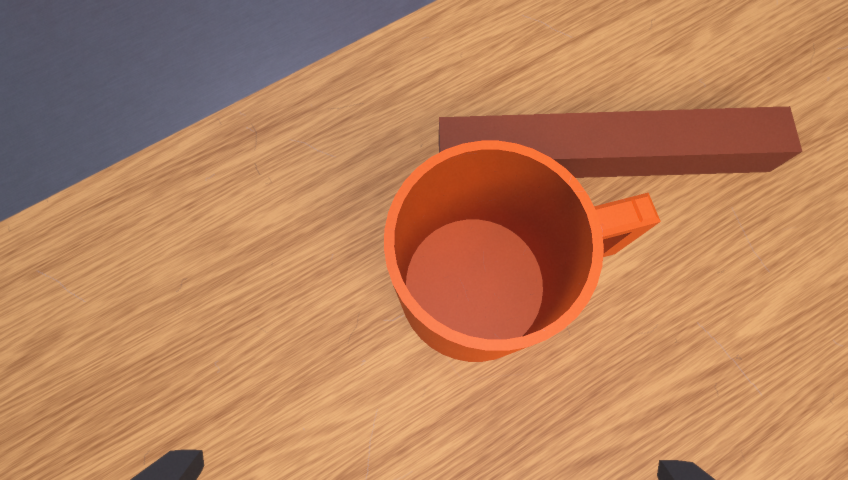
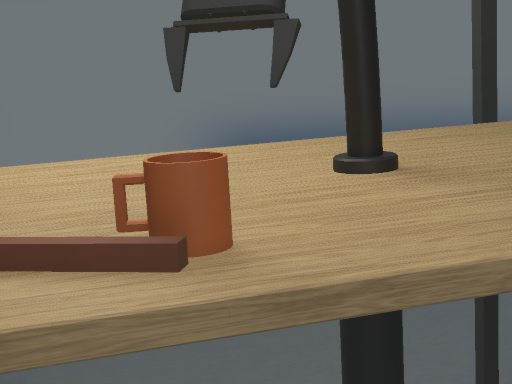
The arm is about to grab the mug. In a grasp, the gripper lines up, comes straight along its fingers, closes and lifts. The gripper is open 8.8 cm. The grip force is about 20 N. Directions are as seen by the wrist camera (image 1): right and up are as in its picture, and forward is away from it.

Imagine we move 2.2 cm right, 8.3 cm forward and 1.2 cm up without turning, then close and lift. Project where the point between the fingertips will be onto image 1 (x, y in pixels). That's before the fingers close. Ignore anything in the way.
(486, 326)

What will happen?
It slips out as the fingers close.
